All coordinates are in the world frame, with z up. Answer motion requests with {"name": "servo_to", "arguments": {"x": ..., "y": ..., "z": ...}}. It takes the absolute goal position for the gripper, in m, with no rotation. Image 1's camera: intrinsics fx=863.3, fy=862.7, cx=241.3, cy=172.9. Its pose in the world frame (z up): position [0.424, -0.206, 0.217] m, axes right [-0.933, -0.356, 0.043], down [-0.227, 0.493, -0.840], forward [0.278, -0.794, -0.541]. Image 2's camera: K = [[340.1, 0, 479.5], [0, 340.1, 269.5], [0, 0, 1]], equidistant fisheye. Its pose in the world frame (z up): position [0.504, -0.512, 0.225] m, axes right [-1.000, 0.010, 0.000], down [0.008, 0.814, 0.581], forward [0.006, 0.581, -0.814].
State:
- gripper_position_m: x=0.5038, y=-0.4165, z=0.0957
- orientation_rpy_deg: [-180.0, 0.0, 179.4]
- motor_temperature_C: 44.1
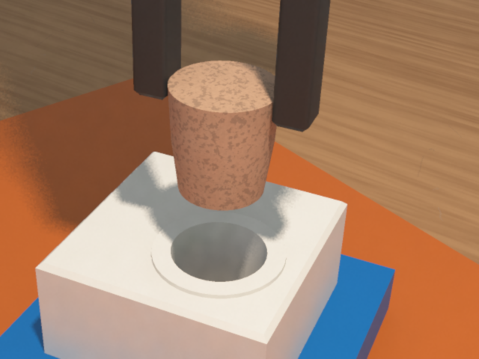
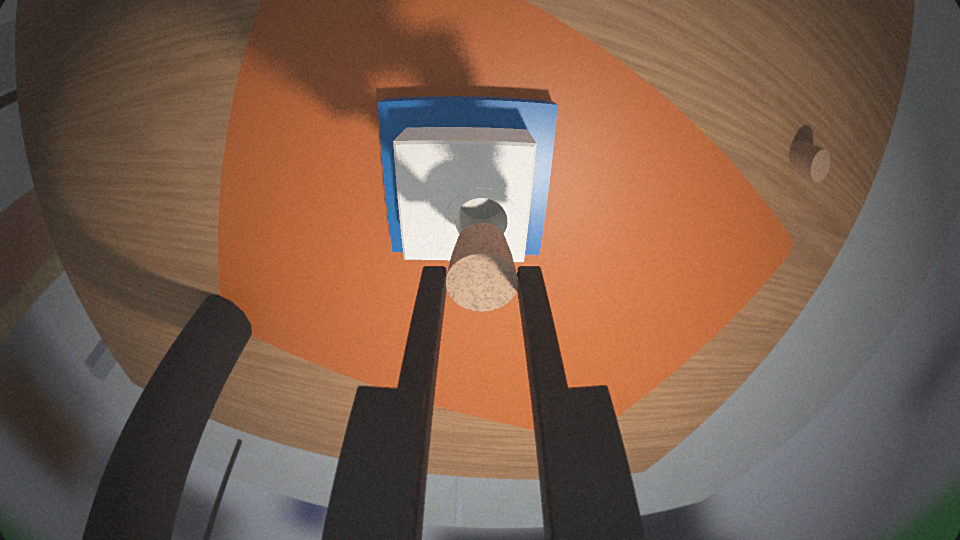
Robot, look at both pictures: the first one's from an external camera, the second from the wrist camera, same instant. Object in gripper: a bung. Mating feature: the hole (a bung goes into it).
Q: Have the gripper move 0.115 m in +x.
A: {"name": "servo_to", "arguments": {"x": 0.6188, "y": -0.4165, "z": 0.0957}}
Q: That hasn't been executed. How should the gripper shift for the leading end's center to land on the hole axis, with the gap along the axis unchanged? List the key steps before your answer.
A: Now at x=0.5038, y=-0.4165, z=0.0957
Move by x=0.0000, y=-0.0002, z=0.0000
x: 0.5038 + 0.0000 = 0.5038
y: -0.4165 - 0.0002 = -0.4167
z: 0.0957 + 0.0000 = 0.0957
So: {"name": "servo_to", "arguments": {"x": 0.5038, "y": -0.4167, "z": 0.0957}}
